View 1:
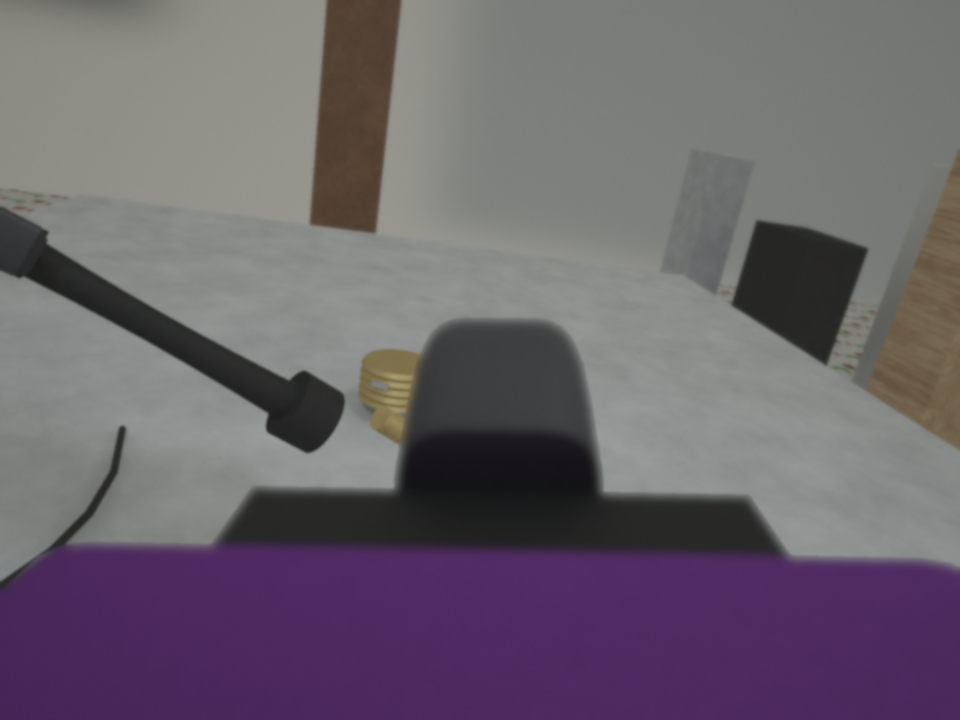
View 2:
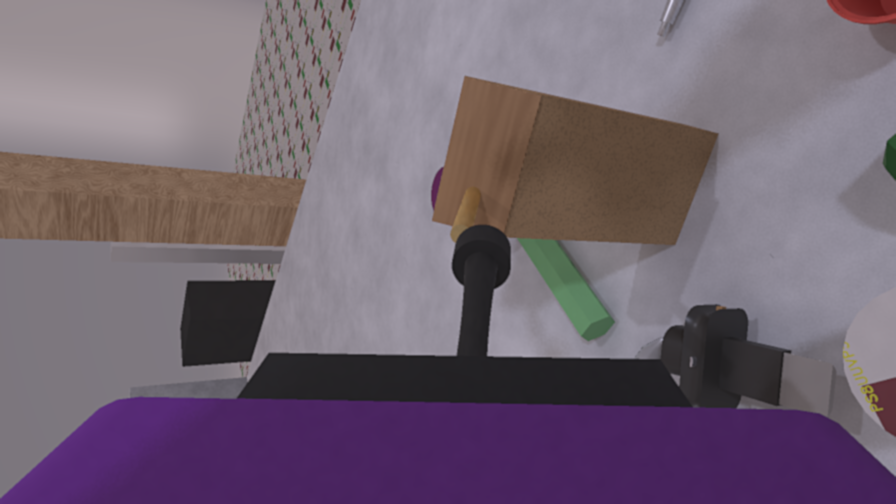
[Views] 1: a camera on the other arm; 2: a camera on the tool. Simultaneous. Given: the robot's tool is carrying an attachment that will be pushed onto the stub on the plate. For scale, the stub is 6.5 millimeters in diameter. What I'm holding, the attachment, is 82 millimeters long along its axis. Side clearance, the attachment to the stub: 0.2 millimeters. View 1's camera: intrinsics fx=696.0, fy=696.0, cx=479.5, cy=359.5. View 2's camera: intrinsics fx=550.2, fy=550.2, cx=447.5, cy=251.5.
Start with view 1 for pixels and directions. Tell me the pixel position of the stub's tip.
(379, 417)

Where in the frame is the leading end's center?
(323, 422)

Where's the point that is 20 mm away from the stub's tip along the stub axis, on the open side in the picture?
(319, 380)

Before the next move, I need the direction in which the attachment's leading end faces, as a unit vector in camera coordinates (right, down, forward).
[0.70, 0.50, 0.51]

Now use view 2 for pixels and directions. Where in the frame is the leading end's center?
(482, 249)

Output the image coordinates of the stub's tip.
(460, 234)

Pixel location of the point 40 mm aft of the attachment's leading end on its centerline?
(474, 330)

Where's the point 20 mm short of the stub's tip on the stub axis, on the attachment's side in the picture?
(454, 254)

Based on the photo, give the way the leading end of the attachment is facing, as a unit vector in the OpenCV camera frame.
[0.10, -0.46, 0.88]

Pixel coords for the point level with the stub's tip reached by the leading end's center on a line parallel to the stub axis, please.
(484, 236)

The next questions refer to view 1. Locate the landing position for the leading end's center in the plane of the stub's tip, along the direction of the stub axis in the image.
(362, 444)

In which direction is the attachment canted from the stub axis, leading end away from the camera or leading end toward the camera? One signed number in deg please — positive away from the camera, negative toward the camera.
-9

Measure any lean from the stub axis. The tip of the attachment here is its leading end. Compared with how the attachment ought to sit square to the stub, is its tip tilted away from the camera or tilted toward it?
Toward it
